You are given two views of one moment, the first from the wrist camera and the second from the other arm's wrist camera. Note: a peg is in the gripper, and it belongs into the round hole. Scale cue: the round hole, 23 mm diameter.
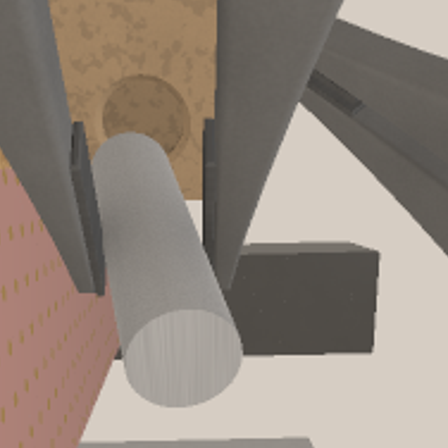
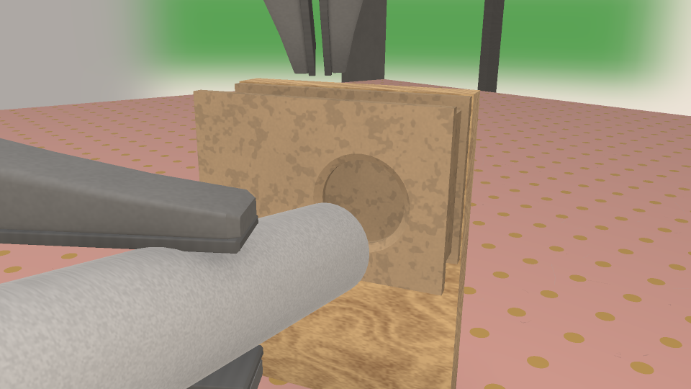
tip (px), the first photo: (130, 173)
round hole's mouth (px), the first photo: (142, 125)
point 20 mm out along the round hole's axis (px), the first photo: (140, 158)
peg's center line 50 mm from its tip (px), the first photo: (157, 268)
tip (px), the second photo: (326, 248)
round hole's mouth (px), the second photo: (360, 204)
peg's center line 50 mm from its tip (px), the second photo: (161, 317)
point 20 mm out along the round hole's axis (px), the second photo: (329, 229)
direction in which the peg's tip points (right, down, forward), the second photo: [0.44, -0.11, 0.89]
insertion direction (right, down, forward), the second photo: [0.37, -0.27, 0.89]
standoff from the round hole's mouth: 25.2 mm
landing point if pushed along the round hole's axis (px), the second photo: (365, 214)
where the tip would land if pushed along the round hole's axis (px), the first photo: (134, 131)
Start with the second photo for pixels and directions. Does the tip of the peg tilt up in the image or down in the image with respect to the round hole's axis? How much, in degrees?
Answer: down, 9.1°
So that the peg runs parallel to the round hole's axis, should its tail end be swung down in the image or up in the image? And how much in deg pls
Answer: down, 9.1°
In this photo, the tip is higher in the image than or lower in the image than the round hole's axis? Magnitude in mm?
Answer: lower, 2.6 mm
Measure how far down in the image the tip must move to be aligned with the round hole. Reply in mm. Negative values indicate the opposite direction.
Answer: -2.6
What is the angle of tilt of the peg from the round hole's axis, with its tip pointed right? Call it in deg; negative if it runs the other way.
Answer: 4.5
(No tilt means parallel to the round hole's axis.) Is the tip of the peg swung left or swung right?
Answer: It's swung right.
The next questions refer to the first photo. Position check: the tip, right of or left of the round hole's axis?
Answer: left
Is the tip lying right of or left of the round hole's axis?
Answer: left
